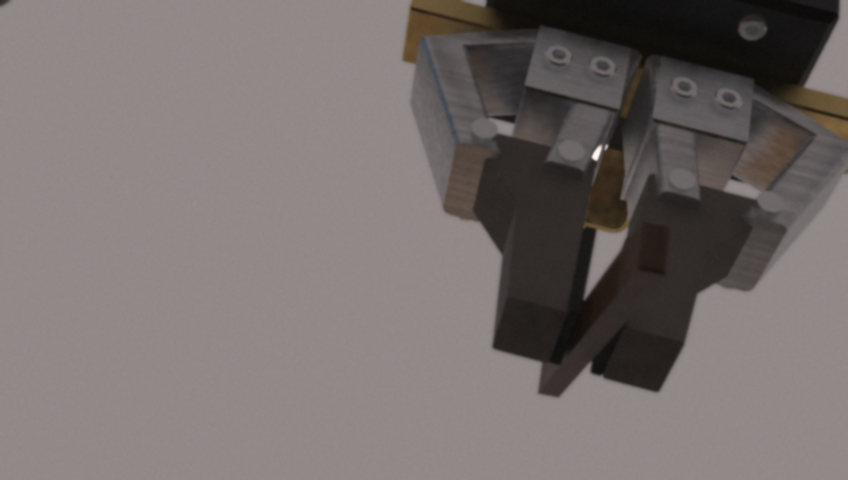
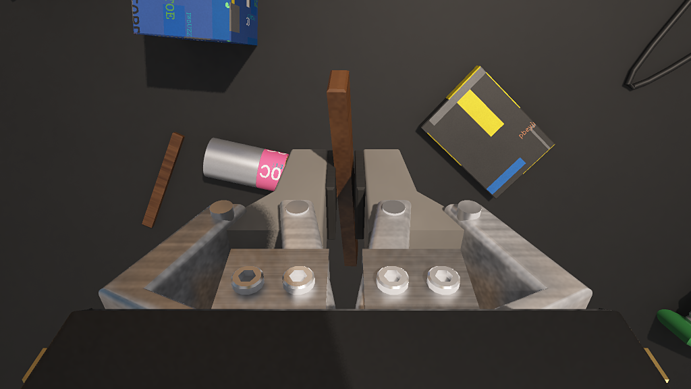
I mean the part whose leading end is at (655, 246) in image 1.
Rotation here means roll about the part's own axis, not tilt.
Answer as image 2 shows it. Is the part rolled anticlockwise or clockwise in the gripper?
Clockwise
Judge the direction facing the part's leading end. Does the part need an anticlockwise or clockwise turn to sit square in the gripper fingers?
Clockwise
